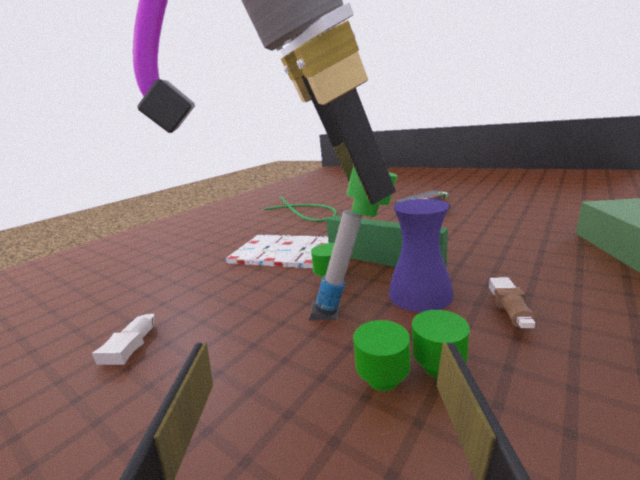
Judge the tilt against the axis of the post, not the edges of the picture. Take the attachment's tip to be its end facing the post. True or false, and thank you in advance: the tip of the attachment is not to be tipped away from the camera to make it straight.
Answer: False
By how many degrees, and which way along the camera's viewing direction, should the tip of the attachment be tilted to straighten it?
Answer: 4° away from the camera
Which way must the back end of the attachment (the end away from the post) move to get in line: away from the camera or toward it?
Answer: Toward it
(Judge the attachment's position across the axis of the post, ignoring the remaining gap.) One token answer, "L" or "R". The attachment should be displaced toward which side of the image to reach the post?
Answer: L
